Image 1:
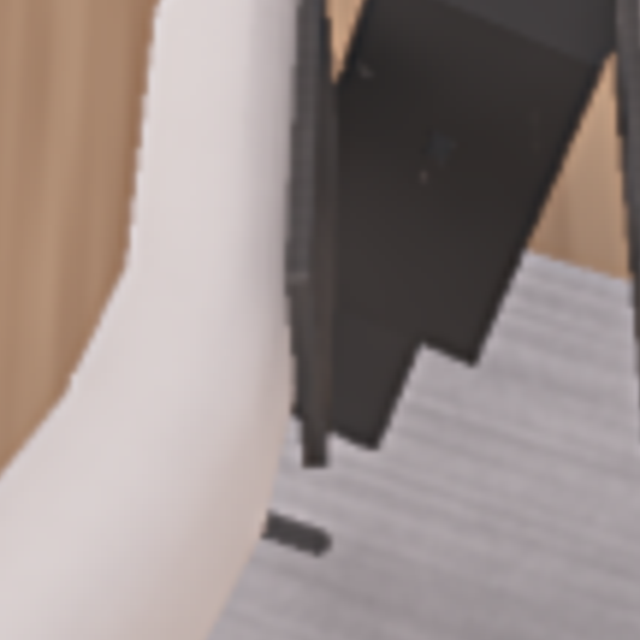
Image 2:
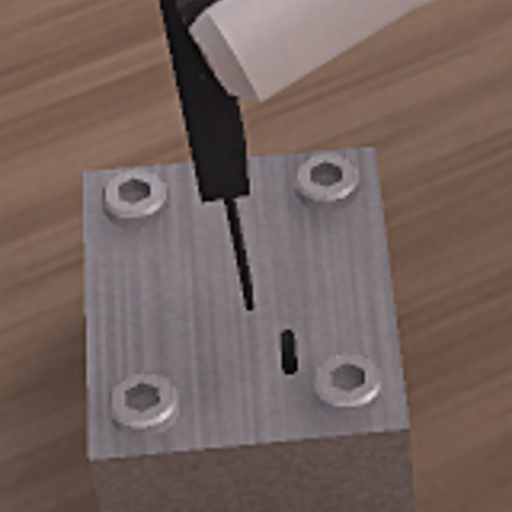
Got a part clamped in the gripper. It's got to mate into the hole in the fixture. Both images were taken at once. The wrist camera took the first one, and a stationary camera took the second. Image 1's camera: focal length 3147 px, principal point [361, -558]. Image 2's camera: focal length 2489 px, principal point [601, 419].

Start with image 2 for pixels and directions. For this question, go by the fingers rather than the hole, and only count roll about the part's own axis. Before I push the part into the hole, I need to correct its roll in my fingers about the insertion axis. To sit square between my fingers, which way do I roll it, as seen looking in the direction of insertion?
Counterclockwise
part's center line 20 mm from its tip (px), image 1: [409, 229]
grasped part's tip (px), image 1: [333, 428]
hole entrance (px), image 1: [278, 529]
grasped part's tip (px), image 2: [249, 296]
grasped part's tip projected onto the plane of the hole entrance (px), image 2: [254, 337]
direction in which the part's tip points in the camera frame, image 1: [-0.19, 0.69, 0.70]
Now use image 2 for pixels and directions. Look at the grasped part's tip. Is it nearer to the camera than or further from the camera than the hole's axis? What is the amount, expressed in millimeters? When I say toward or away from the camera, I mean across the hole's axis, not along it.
further, 2.4 mm
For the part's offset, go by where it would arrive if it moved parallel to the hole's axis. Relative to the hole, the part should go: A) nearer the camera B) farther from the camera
A
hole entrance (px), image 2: [288, 352]
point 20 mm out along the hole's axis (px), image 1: [243, 329]
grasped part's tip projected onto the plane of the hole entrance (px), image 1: [342, 488]
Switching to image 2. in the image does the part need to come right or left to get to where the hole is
right
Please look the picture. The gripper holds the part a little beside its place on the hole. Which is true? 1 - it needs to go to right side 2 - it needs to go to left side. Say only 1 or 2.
1
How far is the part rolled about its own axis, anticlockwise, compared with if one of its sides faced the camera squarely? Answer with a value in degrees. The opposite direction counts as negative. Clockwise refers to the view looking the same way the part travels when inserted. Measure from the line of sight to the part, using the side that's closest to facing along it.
-4
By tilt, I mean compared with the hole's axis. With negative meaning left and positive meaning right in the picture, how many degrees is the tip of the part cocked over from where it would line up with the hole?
3°
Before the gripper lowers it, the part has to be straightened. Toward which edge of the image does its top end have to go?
Right
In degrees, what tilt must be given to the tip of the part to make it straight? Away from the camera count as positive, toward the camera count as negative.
+14°
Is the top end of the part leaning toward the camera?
No
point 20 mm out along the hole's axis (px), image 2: [272, 214]
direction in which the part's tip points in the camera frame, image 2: [0.08, 0.78, 0.62]
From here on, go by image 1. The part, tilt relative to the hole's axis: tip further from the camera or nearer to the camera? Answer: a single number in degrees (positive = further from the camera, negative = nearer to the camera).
4
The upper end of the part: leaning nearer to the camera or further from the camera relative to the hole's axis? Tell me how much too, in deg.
nearer, 4°
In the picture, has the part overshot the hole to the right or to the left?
It has overshot to the right.
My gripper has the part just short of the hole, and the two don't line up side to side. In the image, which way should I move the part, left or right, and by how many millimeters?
Left, 3.6 mm
